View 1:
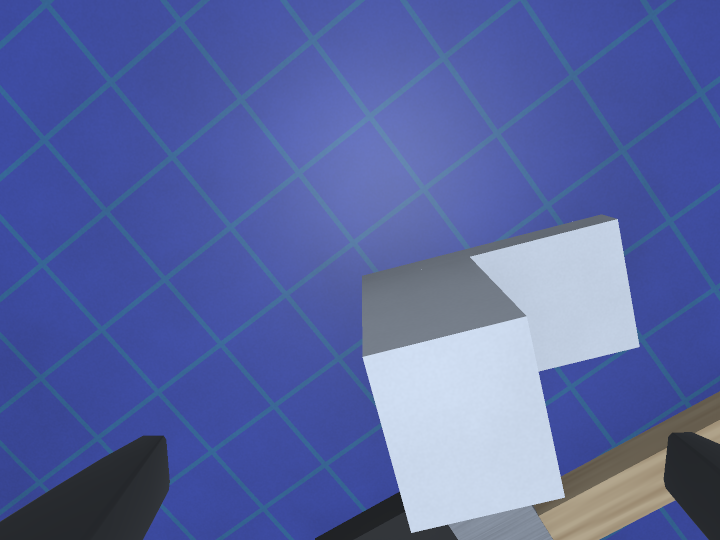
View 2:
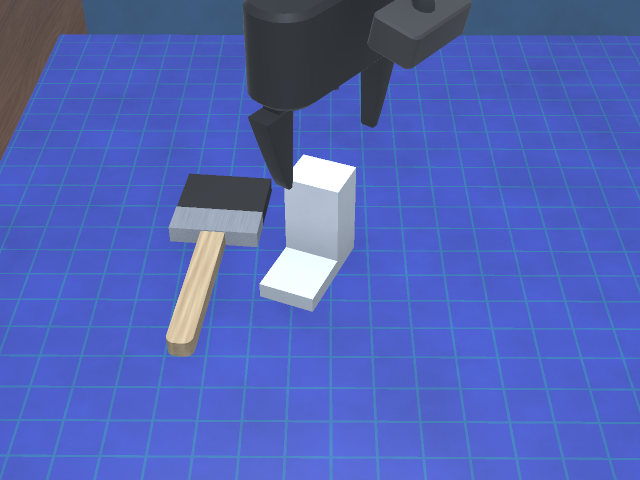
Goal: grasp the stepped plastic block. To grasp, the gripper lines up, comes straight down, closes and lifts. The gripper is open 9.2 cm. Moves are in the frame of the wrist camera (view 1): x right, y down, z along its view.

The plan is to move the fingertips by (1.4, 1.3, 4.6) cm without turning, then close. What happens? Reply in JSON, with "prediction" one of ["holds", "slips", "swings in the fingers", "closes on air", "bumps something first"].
{"prediction": "slips"}

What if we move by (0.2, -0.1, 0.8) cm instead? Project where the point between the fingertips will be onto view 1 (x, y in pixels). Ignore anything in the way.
(422, 443)

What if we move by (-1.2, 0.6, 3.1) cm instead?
(353, 442)

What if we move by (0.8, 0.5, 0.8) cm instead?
(454, 472)

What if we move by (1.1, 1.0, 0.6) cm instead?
(471, 498)

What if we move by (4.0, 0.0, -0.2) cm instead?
(640, 463)
